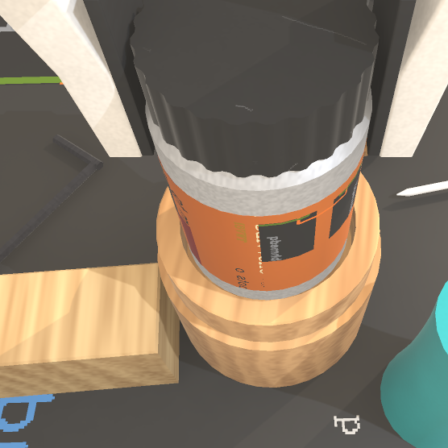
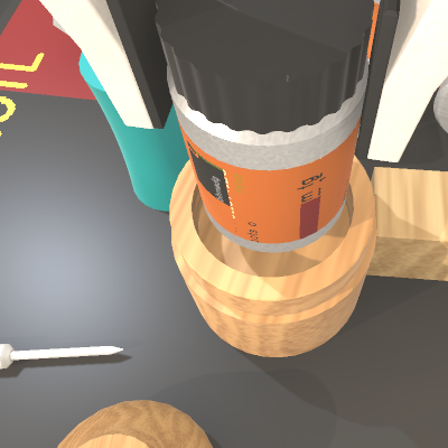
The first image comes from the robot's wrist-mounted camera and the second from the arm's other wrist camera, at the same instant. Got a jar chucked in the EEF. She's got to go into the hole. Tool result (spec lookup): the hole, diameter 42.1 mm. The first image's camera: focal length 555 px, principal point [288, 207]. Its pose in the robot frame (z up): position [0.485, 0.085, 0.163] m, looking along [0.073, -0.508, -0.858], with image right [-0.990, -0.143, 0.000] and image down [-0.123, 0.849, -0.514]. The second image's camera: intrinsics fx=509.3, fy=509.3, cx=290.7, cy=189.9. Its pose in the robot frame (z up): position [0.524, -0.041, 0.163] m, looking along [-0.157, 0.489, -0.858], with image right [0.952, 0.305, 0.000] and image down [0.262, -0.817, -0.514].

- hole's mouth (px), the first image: [268, 217]
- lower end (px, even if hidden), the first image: [267, 228]
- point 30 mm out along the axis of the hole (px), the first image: [263, 139]
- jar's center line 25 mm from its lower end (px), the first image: [263, 167]
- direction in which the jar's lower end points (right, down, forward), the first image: [0.00, 0.51, 0.86]
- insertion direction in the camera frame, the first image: [0.00, 0.51, 0.86]
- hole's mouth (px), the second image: [272, 200]
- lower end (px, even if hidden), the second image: [274, 190]
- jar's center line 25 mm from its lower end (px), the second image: [271, 132]
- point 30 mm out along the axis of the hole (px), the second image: [268, 129]
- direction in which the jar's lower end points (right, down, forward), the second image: [0.00, 0.51, 0.86]
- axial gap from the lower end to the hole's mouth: 0.2 mm
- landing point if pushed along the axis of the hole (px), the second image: [274, 190]
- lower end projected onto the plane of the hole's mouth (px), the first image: [267, 228]
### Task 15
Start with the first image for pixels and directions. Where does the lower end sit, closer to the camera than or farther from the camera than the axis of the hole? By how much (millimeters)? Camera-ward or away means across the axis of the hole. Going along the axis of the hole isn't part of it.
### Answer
3.2 mm closer
